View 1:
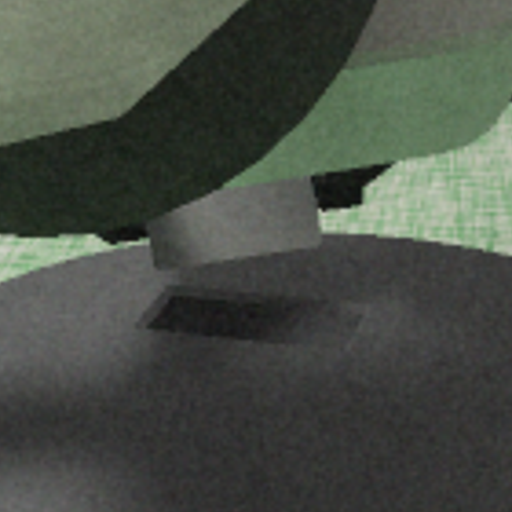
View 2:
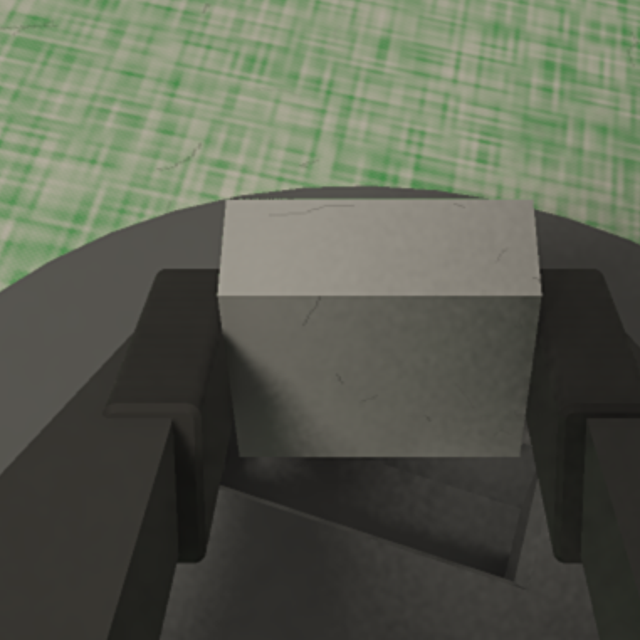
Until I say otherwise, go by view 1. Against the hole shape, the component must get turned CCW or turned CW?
CW
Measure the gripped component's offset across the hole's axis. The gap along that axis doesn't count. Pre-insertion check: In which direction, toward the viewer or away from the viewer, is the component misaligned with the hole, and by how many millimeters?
Toward the viewer, 4.8 mm
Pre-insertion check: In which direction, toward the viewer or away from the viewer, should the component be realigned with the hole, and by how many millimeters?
Away from the viewer, 4.8 mm
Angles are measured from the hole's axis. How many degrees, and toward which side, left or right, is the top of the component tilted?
9 degrees, left
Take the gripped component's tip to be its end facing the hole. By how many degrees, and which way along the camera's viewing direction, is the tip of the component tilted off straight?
5° away from the camera
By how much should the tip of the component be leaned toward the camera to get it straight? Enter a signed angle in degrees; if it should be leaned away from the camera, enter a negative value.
5°
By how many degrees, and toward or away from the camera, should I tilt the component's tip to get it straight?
5 degrees, toward the camera.
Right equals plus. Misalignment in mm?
-2.5 mm
